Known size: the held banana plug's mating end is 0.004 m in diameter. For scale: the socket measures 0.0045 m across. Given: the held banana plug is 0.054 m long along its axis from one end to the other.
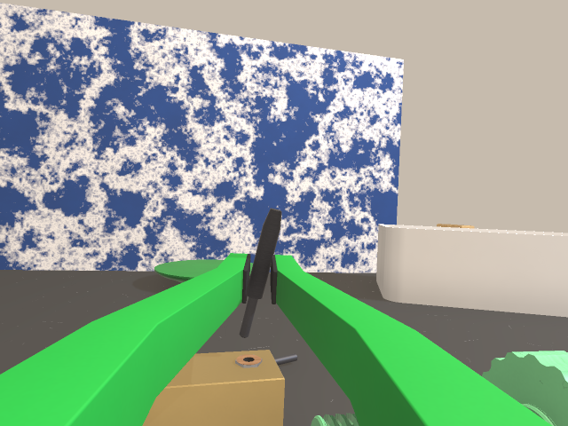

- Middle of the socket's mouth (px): (248, 359)
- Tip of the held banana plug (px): (243, 336)
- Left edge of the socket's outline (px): (243, 359)
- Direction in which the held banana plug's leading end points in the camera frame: [-0.25, 0.96, 0.13]
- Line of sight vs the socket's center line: 67.1°
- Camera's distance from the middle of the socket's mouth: 15.2 cm
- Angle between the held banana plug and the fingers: 85.7°
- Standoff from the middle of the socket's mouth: 7 mm
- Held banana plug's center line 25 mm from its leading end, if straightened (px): (246, 275)
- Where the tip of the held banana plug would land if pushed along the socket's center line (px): (242, 354)
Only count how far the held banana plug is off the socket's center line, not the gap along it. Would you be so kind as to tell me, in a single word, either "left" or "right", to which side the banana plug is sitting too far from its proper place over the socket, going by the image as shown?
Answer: left
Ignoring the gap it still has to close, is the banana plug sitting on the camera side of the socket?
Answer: No
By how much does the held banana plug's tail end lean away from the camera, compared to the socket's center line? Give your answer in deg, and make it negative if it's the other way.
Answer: -8.3
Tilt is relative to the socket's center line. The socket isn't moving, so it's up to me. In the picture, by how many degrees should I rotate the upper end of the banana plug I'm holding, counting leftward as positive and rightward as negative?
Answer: 11.3°
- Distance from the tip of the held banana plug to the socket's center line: 6 mm
